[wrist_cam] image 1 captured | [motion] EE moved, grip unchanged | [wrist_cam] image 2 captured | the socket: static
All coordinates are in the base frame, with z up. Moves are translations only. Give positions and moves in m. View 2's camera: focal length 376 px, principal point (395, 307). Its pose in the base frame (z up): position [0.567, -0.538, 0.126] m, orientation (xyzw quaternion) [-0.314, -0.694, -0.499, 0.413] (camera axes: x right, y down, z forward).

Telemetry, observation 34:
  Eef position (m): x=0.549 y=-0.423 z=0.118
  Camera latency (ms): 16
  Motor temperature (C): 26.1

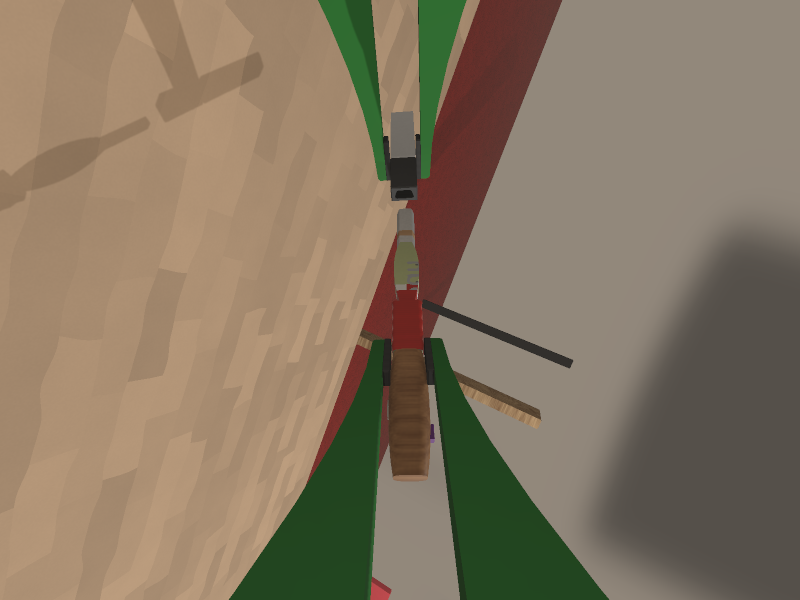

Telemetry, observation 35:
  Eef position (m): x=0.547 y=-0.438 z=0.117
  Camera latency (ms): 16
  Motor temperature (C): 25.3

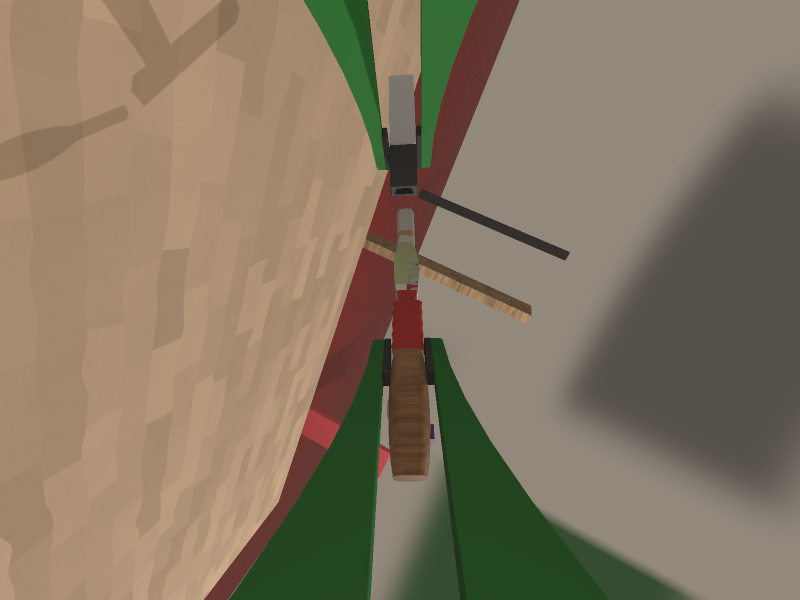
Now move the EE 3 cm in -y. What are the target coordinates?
x=0.547 y=-0.468 z=0.117

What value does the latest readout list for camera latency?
16 ms

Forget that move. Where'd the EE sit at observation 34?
x=0.549 y=-0.423 z=0.118
